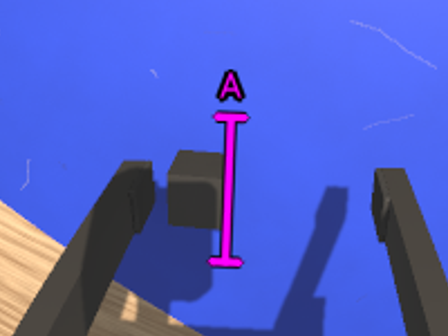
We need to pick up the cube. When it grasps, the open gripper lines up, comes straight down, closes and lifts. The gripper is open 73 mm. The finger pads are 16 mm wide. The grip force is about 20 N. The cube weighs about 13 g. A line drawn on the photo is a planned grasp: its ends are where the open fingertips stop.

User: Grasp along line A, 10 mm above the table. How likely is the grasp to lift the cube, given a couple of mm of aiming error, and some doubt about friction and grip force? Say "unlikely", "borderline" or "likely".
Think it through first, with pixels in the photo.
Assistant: Open fingertips: [225, 262] and [231, 117]
Way in: clear.
The fingers overlap it by 14 mm from their tips.
Width at the pads: 24 mm
Once gripped, the pads press on it head-on.
Weight: about 13 g
Center of mass: [201, 189], 10 mm horizontally from the middle of where it's gripped
The pads can hold that.
Answer: likely
